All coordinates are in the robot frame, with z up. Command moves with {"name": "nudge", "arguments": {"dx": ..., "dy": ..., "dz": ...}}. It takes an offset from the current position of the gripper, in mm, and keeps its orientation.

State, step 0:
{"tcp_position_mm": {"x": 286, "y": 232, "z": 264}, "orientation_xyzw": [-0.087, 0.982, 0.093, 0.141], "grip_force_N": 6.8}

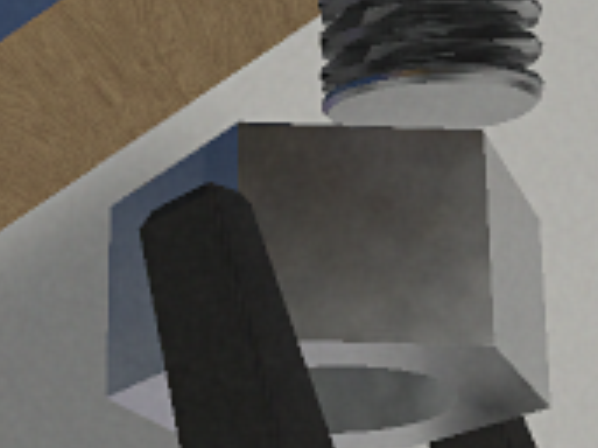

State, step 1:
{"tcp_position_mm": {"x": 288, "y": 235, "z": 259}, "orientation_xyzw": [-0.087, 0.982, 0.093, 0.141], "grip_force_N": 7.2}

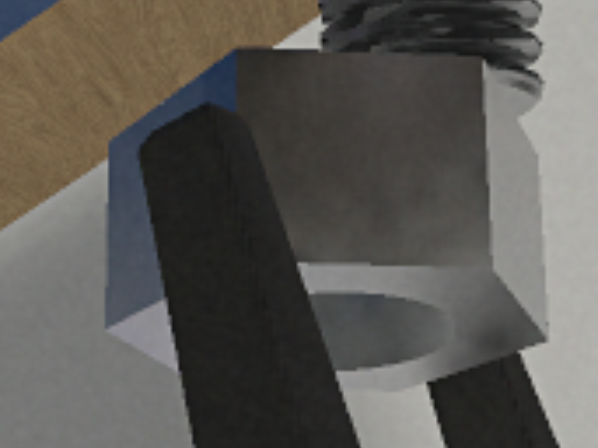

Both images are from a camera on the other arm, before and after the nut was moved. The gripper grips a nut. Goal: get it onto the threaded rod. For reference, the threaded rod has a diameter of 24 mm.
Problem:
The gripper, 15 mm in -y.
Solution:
{"name": "nudge", "arguments": {"dx": 0, "dy": -15, "dz": 0}}
